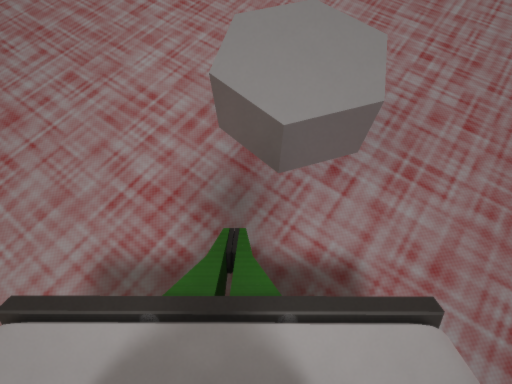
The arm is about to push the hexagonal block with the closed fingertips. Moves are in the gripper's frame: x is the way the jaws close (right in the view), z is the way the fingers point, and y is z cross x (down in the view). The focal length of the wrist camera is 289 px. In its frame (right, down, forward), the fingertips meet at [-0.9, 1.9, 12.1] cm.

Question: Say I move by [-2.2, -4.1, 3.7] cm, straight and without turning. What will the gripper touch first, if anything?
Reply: Nothing

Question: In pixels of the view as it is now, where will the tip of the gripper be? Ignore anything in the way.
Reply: [191, 121]
